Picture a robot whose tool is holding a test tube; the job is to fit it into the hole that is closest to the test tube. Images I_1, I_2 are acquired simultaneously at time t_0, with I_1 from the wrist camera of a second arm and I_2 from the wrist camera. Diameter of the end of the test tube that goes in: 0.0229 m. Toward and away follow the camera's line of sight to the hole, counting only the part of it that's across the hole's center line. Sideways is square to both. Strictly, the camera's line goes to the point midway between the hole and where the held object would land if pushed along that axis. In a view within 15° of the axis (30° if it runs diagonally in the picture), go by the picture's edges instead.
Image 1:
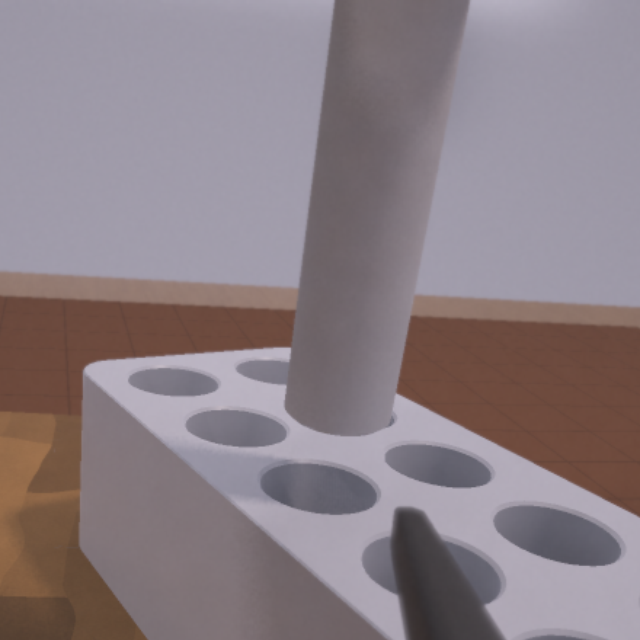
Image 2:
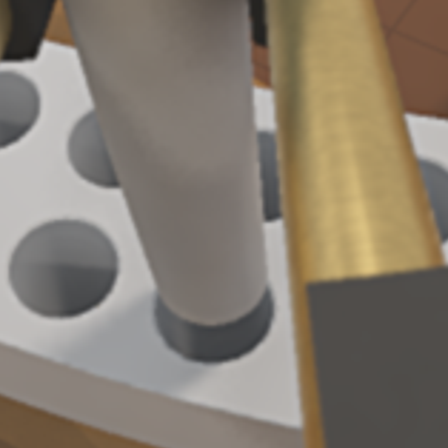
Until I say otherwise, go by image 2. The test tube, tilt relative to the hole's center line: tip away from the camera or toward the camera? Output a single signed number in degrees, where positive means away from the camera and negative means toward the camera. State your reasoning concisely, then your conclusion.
If it were straight, the test tube would be seen about 26° from end-on
It's seen about 22° from end-on
Its top leans 26 - 22 = 4° toward the camera, so its tip points away from the camera
Answer: +4
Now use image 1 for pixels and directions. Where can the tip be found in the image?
(336, 414)
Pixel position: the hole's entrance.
(319, 484)
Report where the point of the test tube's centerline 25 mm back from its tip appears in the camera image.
(354, 301)
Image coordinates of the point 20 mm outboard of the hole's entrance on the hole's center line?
(331, 400)
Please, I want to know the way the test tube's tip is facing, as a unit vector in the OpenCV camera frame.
[-0.10, 0.89, 0.44]
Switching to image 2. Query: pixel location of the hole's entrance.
(213, 308)
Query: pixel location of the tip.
(211, 274)
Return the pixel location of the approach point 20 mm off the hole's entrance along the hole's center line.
(201, 270)
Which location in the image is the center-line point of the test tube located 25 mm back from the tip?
(200, 224)
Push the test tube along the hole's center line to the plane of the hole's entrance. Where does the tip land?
(221, 307)
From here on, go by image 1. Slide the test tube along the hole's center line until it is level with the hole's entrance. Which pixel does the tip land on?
(325, 487)
